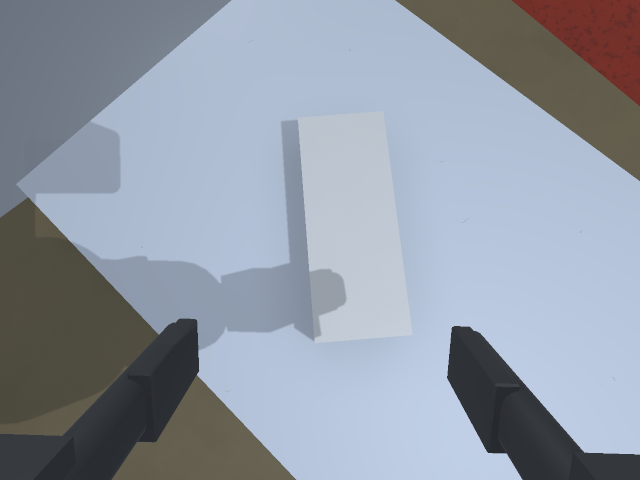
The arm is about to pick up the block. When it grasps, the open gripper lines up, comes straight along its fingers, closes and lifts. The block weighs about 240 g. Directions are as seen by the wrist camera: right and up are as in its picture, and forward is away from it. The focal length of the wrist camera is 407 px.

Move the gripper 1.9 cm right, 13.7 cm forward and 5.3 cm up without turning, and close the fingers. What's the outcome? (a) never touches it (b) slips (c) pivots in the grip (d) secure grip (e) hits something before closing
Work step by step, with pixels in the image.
Open fingertips: (286, 214) and (411, 217)
Their height above the table: 1.1 cm
Way in: clear.
The fingers overlap it by 2.8 cm from their tips.
Width at the pads: 5.9 cm
Once gripped, the pads press on it about 5° from head-on.
Weight: about 240 g
Center of mass: (349, 226)
The pads can hold that.
Answer: d

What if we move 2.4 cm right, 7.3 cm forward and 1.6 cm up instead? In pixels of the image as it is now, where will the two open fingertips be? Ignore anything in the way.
(287, 278) and (450, 282)

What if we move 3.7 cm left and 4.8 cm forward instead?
(148, 318) and (333, 323)

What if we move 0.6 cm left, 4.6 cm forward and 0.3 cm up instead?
(215, 312) and (402, 317)

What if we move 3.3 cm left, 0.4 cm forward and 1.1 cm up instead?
(106, 310) and (349, 316)

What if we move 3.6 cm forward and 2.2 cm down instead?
(224, 375) and (421, 381)

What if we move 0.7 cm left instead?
(178, 345) and (428, 352)

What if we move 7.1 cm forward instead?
(240, 309) and (404, 314)

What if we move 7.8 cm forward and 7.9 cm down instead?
(242, 456) and (401, 461)
